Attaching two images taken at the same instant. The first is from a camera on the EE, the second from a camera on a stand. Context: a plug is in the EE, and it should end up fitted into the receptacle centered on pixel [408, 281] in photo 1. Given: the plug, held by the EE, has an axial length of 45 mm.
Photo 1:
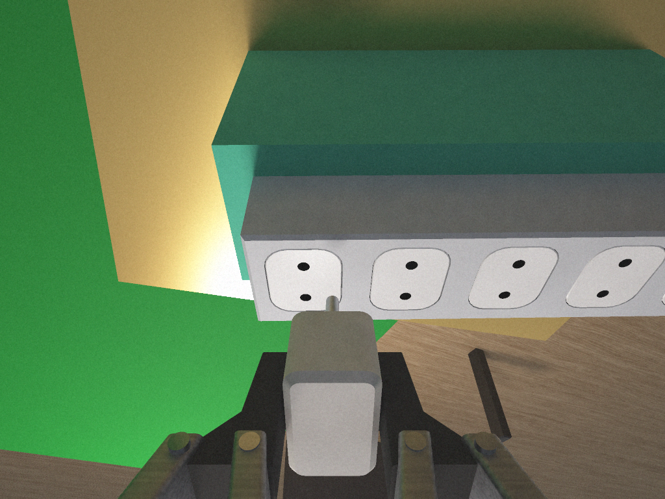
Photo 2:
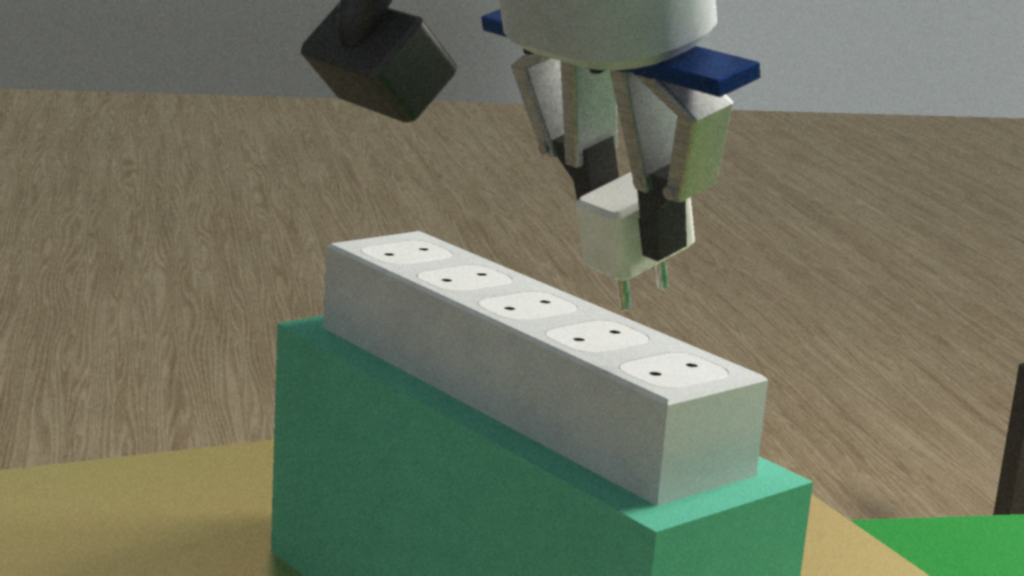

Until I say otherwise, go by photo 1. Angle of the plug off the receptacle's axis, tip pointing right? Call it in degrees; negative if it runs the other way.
-1
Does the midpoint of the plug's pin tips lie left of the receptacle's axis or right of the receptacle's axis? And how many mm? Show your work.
Tip at (332, 322), receptacle at (408, 281)
Gap along the axis ≈ 26.0 mm
Pushed straight in, it lands at (331, 269)
Its miss has a component of 75.2 px left
Scale that way ≈ 2.48 px/mm
Offset = 75.2 / 2.48 = 30.3 mm
Answer: left, 30.3 mm
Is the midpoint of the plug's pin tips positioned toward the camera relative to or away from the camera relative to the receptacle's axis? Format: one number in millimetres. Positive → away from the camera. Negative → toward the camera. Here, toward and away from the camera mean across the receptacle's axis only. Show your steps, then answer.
Photo 1: tip at (332, 322), receptacle at (408, 281)
Photo 2: tip at (644, 298), receptacle at (597, 335)
Let g be the gap along the axis, d the offset away from photo 1's camera, and s the offset to the right in photo 1
s ≈ -30.4 mm
In photo 1 it looks 9.2 mm out along the axis: 0.76 g + 0.65 d + 0.08 s = 9.2
In photo 2 it looks 16.3 mm across the axis (right is positive): 0.61 d - 0.79 s = 16.3
Solving: g = 26.1 mm, d = -12.6 mm
Answer: -12.6
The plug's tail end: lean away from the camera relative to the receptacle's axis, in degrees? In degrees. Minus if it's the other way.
-16
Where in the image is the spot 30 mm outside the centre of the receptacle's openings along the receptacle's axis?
(421, 343)
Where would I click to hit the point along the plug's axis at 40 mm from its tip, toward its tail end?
(332, 415)
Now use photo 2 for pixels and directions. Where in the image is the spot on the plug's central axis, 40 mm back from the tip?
(633, 201)
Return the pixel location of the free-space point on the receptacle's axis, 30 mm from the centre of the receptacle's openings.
(603, 262)
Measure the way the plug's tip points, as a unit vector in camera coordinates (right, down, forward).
[0.14, 0.87, 0.47]
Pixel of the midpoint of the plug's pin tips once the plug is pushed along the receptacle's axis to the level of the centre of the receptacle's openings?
(638, 364)
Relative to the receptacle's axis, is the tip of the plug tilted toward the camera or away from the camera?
away
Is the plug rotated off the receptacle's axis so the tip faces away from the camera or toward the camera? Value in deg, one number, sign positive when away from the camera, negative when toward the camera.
12
